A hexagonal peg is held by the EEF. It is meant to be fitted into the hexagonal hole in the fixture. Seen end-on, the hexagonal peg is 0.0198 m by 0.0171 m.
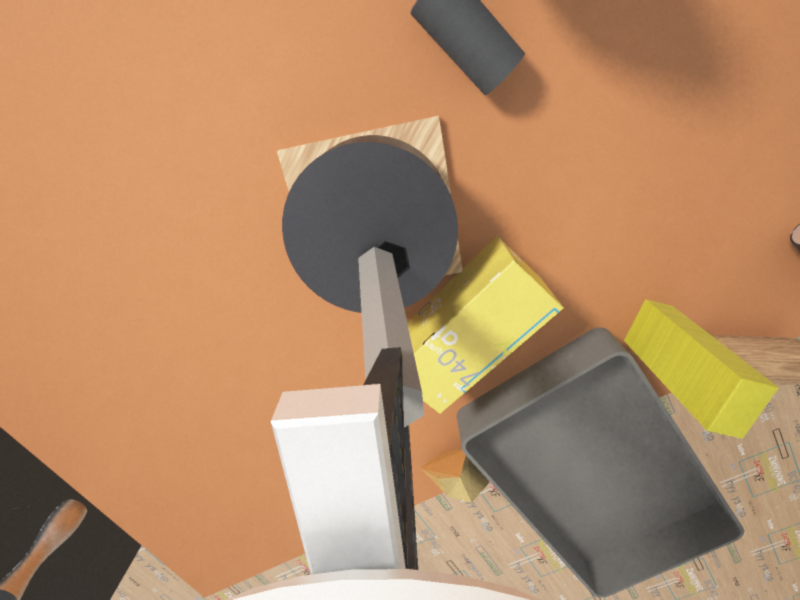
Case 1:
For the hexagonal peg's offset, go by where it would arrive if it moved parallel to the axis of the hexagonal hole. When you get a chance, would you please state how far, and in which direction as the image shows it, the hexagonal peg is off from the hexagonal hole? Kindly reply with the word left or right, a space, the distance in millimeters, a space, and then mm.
left 6.6 mm

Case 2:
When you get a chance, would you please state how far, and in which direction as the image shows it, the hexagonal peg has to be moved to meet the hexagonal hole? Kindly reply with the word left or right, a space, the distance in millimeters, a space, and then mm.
right 6.6 mm

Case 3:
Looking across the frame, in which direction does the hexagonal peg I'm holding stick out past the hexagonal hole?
To the left.

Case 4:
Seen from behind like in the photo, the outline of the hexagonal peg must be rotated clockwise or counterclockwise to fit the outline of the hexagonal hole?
counterclockwise

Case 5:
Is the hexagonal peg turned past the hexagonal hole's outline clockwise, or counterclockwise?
clockwise

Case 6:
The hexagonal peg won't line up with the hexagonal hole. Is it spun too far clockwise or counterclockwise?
It's spun 5.8° too far clockwise.

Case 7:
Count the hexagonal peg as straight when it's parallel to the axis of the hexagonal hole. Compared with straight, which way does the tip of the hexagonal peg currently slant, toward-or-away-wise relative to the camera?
Toward the camera

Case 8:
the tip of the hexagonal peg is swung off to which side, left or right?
left

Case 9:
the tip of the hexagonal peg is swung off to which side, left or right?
left

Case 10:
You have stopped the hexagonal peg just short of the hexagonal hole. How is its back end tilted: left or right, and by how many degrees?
Right, 6.7°

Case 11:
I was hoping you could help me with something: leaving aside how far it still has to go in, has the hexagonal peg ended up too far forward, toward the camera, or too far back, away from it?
back

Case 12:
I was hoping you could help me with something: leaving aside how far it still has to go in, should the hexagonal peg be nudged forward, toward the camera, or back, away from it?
forward

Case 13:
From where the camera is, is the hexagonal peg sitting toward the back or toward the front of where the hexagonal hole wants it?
back
